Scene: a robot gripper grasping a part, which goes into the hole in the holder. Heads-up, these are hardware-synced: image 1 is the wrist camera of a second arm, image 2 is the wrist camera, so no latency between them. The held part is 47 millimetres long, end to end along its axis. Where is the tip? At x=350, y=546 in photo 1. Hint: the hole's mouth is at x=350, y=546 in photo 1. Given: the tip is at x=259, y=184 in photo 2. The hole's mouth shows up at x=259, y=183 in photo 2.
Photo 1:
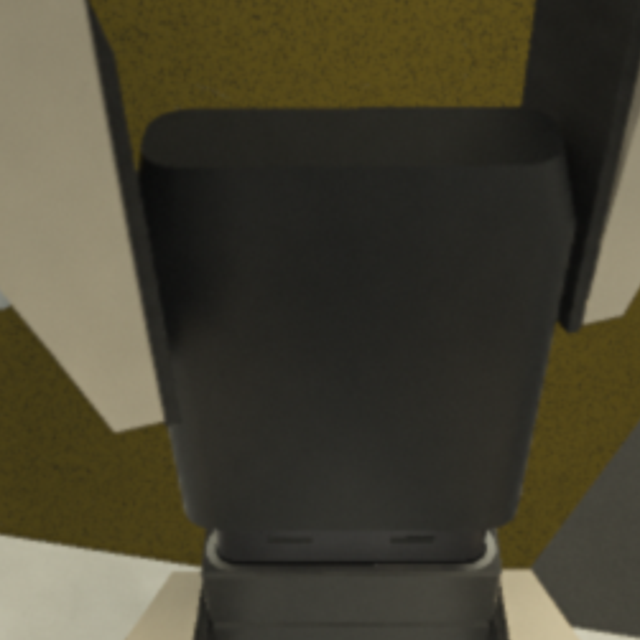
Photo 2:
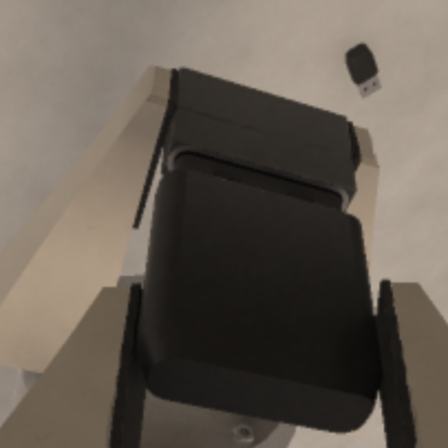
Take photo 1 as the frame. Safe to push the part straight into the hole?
Yes. It's lined up and straight, so slide it straight in.
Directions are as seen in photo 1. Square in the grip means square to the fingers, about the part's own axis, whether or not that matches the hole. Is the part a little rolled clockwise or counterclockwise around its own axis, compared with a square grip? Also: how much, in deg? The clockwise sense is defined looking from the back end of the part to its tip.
Clockwise, 19.6 degrees
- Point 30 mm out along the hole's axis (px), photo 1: x=350, y=325
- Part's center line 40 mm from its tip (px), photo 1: x=351, y=218
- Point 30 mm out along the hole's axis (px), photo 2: x=260, y=307
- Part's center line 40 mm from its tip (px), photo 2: x=262, y=360
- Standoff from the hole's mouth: 0.2 mm
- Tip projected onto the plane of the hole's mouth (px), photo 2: x=259, y=183
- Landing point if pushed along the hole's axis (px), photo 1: x=350, y=547
